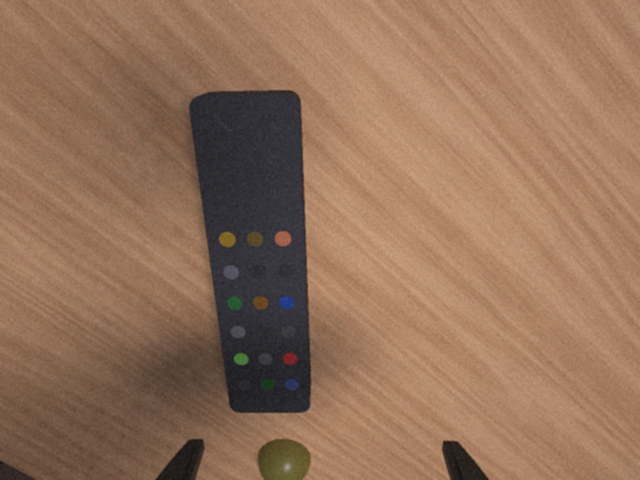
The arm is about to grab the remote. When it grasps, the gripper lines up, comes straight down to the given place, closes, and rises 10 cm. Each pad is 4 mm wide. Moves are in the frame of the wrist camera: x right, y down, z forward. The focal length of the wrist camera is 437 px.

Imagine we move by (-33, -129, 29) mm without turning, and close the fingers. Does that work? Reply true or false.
false
